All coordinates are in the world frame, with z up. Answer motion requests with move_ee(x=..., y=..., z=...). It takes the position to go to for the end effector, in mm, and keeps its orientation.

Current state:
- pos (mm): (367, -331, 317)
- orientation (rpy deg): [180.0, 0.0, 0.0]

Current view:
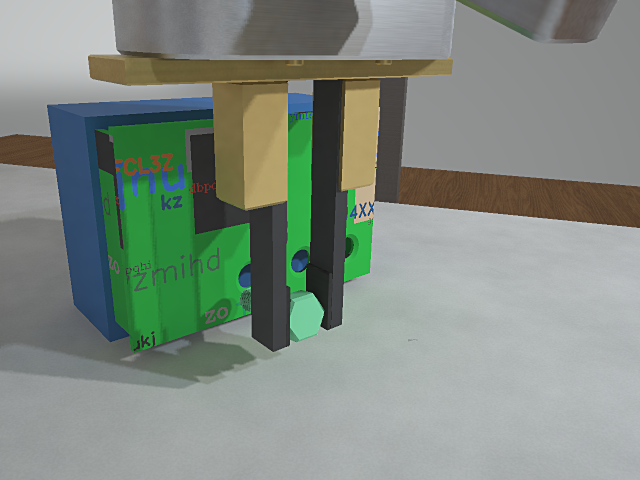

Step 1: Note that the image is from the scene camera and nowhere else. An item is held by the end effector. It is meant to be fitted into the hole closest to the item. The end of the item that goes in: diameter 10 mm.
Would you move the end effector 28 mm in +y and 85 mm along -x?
move_ee(x=282, y=-303, z=317)
